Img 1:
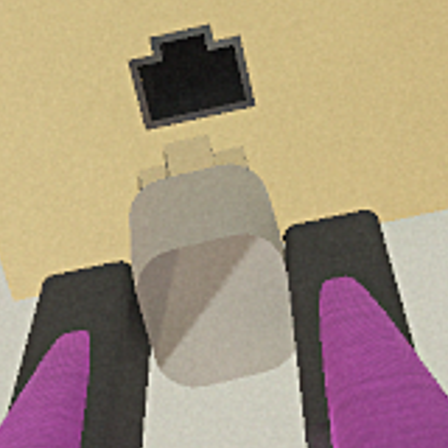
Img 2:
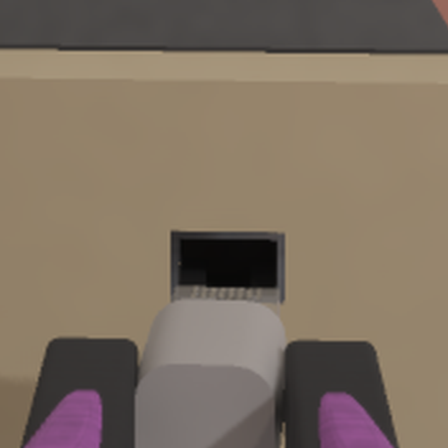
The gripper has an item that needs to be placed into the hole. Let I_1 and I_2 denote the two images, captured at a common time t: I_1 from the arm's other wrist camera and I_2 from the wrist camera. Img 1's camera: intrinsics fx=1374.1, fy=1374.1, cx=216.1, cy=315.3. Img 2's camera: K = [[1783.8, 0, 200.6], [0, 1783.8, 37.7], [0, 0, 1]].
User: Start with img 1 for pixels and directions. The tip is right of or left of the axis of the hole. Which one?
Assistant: right

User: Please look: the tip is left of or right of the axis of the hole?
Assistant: right

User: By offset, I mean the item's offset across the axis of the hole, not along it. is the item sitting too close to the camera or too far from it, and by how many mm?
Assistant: too far from the camera, 3 mm

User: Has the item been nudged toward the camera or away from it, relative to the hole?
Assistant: Away from it

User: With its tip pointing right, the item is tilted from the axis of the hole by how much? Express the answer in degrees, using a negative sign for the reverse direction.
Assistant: -3
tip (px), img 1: [197, 185]
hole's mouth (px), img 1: [192, 83]
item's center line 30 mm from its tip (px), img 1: [216, 300]
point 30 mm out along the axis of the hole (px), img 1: [190, 165]
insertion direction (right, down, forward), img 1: [-0.01, -0.44, 0.90]
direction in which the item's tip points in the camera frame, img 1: [-0.07, -0.43, 0.90]
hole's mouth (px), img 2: [227, 267]
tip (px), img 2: [227, 315]
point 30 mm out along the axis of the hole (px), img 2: [226, 354]
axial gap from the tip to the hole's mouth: 27 mm
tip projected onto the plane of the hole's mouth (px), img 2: [229, 241]
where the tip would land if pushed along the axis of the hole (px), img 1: [197, 109]
